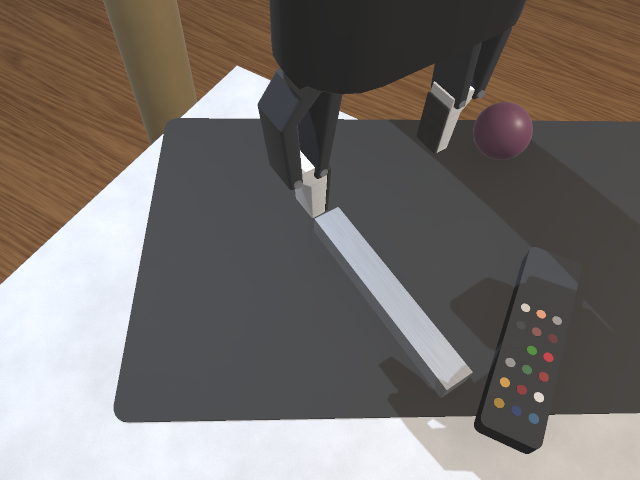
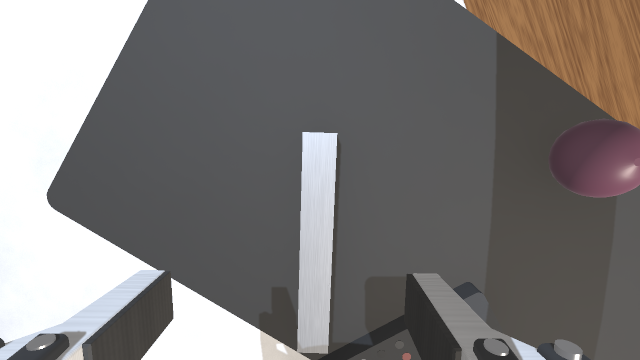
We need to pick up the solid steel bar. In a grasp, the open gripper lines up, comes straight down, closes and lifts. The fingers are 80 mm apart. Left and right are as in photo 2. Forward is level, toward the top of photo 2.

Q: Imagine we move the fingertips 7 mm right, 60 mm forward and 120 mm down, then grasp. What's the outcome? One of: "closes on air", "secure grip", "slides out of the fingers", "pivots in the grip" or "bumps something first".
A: pivots in the grip
